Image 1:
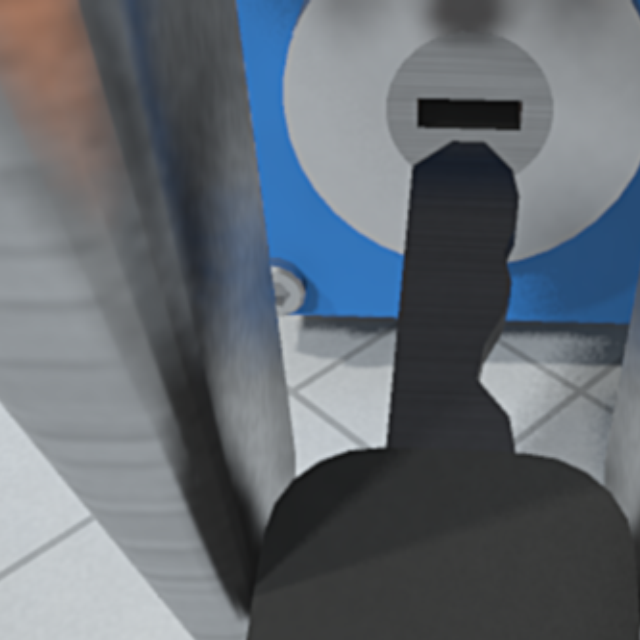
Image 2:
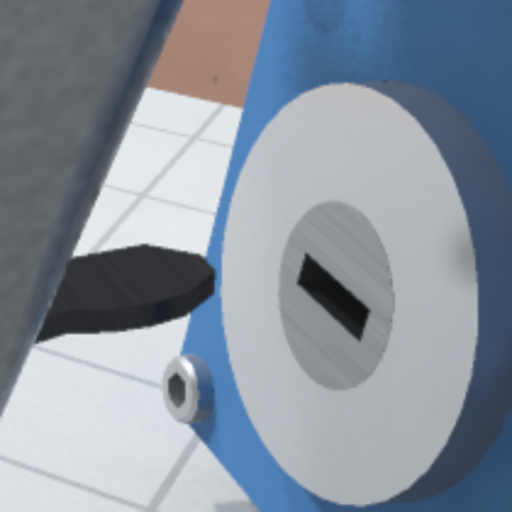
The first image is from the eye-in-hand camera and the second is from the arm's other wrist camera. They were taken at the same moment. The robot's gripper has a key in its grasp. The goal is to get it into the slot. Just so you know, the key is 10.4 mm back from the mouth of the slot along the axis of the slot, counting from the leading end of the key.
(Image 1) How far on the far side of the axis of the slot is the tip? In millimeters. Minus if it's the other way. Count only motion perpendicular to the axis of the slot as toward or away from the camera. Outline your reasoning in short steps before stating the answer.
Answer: Image 1: tip at [468, 152], slot at [469, 114]
Image 2: tip at [207, 274], slot at [332, 296]
Let g be the gap along the axis, d the offset away from image 1's camera, and s the offset to the right in image 1
s ≈ -0.1 mm
In image 1 it looks 2.7 mm out along the axis: 0.48 g + 0.88 d = 2.7
In image 2 it looks 8.1 mm out along the axis: 0.84 g + 0.28 d - 0.46 s = 8.1
Solving: g = 10.5 mm, d = -2.6 mm
Answer: -2.6
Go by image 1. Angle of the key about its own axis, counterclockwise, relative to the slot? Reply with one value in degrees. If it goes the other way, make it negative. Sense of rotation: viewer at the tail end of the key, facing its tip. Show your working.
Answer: Across its tip, its midline runs from [452, 151] to [484, 152]
Matched to the slot, that would run from [452, 151] to [484, 152]
So it's rolled about 0°
Answer: 0
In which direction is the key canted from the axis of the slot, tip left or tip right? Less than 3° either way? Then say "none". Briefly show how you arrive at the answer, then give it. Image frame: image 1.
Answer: Tip at [468, 152]
30 mm back along its center line: [452, 486]
If it were straight, that would be at [464, 437]
The difference has a component of 12.3 px left
At about 17.51 px/mm, that's 12.3 / 17.51 = 0.7 mm
Its tail end leans asin(0.7 / 30) = 1° that way, so its tip points right
Answer: none
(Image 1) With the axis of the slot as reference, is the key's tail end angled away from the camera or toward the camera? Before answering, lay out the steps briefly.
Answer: If it were straight, the key would be seen about 30° from end-on
It's seen about 39° from end-on
Its tail end leans 39 - 30 = 9° away from the camera, so its tip points toward the camera
Answer: Away
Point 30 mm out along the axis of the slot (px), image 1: [466, 349]
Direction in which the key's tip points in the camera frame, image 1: [0.04, -0.83, 0.56]
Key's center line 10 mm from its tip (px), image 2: [72, 299]
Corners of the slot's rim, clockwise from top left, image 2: [306, 251], [371, 309], [360, 342], [297, 283]
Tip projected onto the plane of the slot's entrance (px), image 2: [341, 265]
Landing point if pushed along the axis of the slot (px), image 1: [469, 85]
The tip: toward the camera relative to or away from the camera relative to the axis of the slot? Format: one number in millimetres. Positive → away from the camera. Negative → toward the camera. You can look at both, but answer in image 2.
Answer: -1.2
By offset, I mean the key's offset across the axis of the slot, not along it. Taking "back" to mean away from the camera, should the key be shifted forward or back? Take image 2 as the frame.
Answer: back
